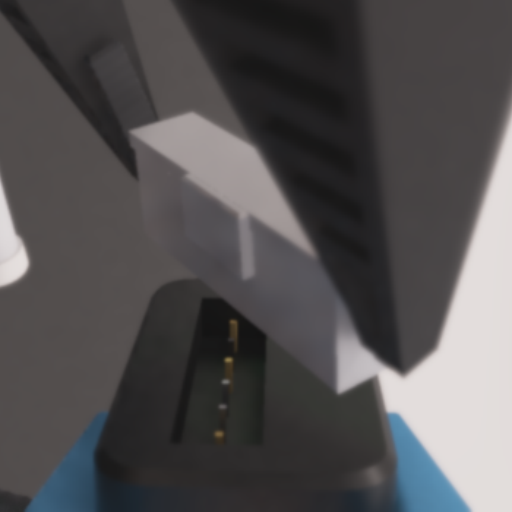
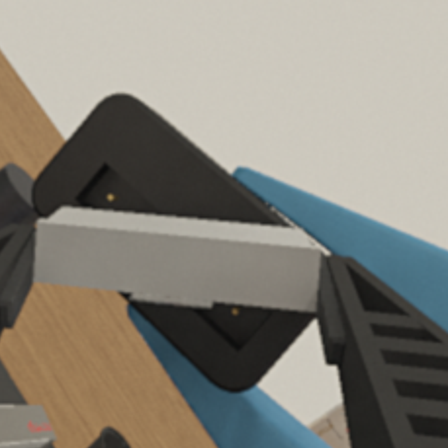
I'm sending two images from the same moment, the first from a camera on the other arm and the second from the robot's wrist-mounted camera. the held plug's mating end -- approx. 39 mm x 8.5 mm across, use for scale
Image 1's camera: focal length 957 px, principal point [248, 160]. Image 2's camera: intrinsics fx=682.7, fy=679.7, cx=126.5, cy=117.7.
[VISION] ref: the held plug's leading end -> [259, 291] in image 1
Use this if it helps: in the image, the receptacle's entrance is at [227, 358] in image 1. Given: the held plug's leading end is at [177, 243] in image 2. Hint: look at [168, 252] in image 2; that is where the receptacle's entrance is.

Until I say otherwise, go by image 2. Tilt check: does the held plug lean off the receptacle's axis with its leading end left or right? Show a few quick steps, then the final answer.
Leading end at [177, 243]
10 mm back along its center line: [174, 258]
If it were straight, that would be at [165, 245]
The difference has a component of 9.1 px right
At about 6.57 px/mm, that's 9.1 / 6.57 = 1.4 mm
Its back end leans asin(1.4 / 10) = 8° that way, so its leading end points left
Answer: left
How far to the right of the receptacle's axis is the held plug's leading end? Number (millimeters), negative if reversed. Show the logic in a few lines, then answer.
Leading end at [177, 243], receptacle at [168, 252]
Gap along the axis ≈ 8.8 mm
Pushed straight in, it lands at [187, 241]
Its miss has a component of 18.9 px right
Scale that way ≈ 5.58 px/mm
Offset = 18.9 / 5.58 = 3.4 mm
Answer: 3.4
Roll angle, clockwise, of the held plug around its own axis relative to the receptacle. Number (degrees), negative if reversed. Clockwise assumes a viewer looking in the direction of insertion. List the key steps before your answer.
Across its leading end, its midline runs from [61, 231] to [299, 254]
Matched to the receptacle, that would run from [86, 167] to [271, 320]
So it's rolled about 35° counterclockwise
Answer: -35
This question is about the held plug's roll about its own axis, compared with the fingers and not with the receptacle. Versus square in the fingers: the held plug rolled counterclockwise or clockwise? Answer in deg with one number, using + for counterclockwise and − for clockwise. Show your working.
Across its leading end, its midline runs from [61, 231] to [299, 254]
Square in the fingers, that would run from [61, 231] to [299, 254]
So it's rolled about 0°
Answer: 0
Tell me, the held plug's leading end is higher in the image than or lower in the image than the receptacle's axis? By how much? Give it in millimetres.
2.0 mm higher
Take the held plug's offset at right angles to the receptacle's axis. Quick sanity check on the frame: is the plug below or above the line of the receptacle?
Above
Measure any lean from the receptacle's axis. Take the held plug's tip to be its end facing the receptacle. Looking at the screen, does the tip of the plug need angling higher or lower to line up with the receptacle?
Lower
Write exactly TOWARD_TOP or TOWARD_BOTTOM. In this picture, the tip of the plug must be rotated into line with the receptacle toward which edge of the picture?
TOWARD_BOTTOM
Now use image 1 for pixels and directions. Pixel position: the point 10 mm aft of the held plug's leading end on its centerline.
[255, 214]
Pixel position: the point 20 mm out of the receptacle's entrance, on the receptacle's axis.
[227, 192]
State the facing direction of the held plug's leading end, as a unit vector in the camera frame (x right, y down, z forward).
[0.05, 0.90, 0.43]
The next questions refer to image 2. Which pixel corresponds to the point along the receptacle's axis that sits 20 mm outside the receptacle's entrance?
[141, 259]
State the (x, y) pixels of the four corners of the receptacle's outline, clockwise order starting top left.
[105, 161], [273, 312], [238, 352], [74, 198]
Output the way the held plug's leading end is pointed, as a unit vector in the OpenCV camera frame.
[0.12, -0.05, 0.99]
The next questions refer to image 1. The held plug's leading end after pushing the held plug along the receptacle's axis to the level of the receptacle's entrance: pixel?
[259, 363]
